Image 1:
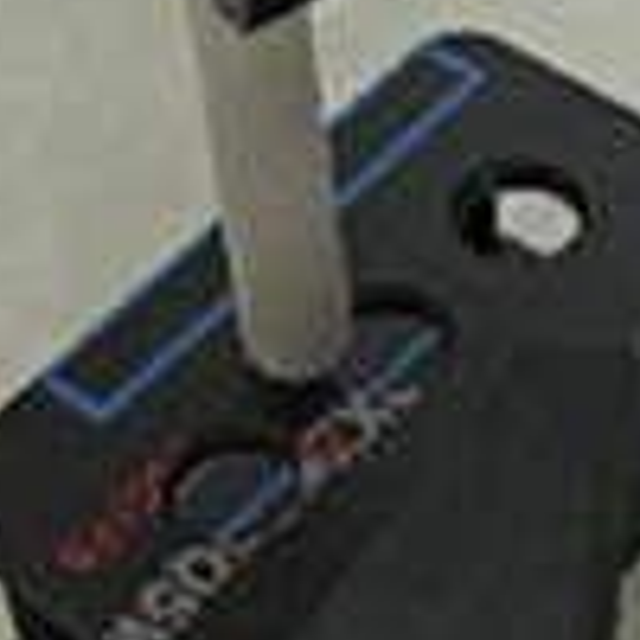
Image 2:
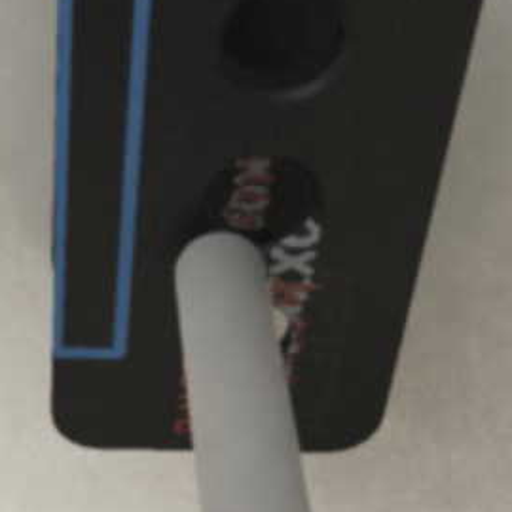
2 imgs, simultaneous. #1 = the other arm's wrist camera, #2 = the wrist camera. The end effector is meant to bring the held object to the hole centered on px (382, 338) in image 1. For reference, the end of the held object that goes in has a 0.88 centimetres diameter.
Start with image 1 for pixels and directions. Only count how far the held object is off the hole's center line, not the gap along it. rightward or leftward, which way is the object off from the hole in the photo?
leftward

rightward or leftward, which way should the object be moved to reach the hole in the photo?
rightward

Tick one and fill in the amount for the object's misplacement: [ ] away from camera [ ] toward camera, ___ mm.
Toward camera, 1 mm

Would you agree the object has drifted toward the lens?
Yes
